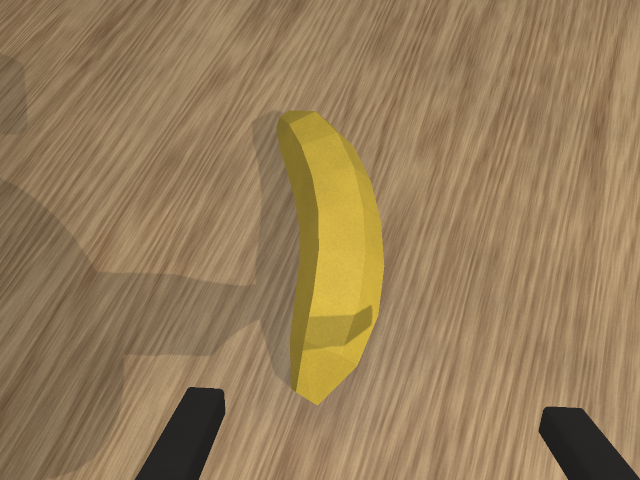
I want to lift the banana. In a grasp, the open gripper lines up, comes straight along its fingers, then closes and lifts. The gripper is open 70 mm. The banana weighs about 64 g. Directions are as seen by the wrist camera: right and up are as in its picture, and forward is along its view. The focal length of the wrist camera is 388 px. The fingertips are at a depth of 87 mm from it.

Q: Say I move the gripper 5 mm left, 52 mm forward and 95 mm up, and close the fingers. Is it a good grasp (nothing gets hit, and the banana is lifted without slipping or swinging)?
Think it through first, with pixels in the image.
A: Open fingertips: [247, 80] and [443, 82]
Their height above the table: 49 mm
Way in: clear.
Between the pads: nothing. They close 30 mm to the side of it.
Answer: No

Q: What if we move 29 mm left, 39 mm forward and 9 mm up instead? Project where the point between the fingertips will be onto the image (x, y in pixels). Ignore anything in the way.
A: [271, 329]

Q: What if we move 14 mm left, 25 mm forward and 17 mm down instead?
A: [317, 430]

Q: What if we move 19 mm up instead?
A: [379, 325]

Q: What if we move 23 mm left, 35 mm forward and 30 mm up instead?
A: [288, 265]

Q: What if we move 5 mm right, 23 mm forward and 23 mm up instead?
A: [384, 292]

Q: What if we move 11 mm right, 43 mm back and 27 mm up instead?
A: [535, 336]
